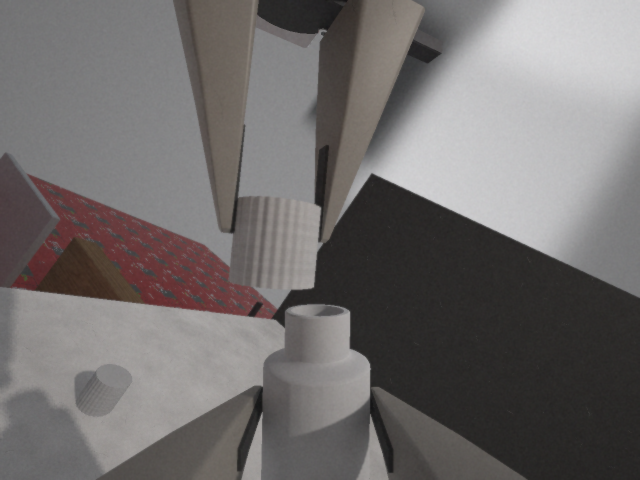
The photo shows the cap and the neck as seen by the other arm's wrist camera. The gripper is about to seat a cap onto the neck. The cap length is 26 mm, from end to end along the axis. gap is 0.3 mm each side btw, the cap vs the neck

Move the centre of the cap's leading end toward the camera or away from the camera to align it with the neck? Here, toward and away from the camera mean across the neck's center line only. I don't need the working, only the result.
away
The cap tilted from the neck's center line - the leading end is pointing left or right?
left
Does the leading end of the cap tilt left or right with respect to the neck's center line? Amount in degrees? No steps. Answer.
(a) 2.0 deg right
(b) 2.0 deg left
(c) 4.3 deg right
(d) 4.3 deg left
d
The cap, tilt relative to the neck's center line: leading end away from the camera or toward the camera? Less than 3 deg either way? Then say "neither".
neither
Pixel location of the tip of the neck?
[317, 310]
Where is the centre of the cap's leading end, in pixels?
[272, 283]
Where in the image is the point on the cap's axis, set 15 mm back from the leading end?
[276, 238]
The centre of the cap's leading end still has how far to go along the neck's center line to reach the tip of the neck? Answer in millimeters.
10.6 mm
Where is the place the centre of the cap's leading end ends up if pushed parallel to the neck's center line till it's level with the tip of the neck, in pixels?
[271, 315]
